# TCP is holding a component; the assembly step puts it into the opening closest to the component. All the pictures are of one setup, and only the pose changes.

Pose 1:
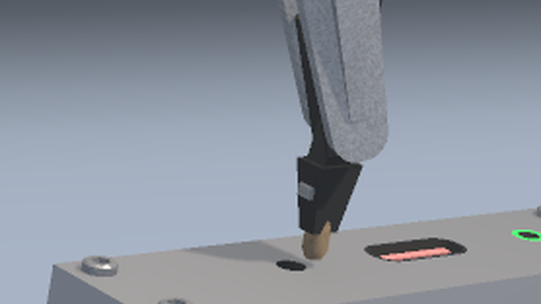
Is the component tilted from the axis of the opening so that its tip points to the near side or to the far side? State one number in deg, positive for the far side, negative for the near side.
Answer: 0
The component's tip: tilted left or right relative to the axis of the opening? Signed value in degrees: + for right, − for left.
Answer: 0
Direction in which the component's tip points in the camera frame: [-0.19, 0.97, 0.12]

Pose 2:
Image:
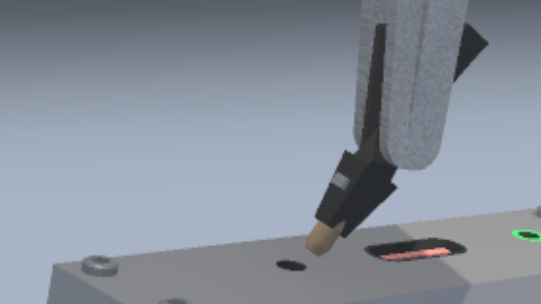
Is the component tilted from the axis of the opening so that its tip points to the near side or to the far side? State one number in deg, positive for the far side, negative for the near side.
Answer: -20
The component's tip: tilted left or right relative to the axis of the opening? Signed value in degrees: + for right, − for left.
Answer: -26
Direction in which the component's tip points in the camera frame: [-0.55, 0.79, -0.27]
